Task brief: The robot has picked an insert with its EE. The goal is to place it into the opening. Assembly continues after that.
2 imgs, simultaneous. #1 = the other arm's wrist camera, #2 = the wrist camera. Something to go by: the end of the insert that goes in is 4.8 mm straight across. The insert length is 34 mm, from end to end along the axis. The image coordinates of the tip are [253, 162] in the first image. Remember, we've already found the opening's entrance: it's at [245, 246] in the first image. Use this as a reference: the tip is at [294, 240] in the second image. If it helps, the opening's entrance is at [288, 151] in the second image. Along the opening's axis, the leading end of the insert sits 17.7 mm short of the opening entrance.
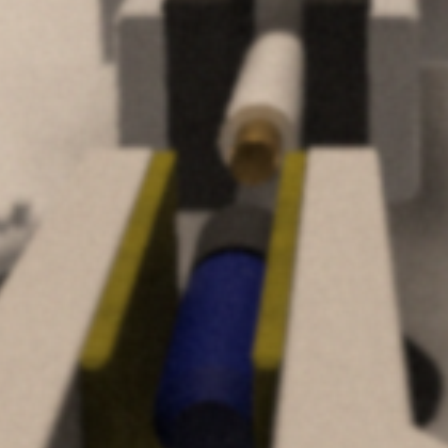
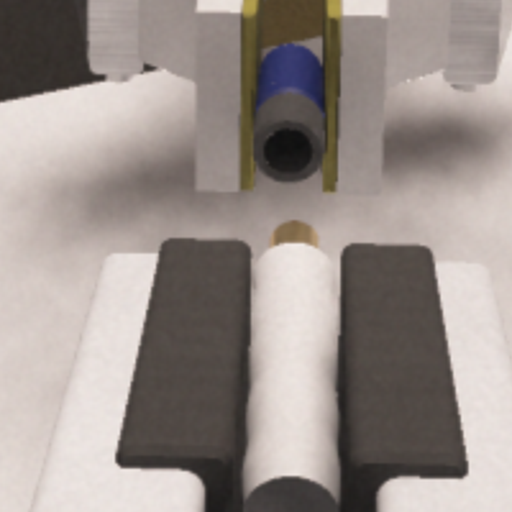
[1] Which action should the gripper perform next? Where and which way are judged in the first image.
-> Tilt the insert's tail end 6 degrees toward the camera, pivoting on its tip. Move the insert 0.7 mm right and 1.3 mm toward the camera. Then slide it straight in.
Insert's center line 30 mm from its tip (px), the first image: [275, 72]
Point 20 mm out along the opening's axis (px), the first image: [265, 140]
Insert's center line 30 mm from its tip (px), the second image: [291, 470]
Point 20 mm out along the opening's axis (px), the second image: [284, 241]
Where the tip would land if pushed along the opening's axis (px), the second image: [296, 161]
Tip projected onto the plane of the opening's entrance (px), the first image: [234, 259]

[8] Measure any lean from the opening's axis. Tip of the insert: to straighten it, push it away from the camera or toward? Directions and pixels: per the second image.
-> Away

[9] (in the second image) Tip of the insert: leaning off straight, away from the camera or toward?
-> Toward
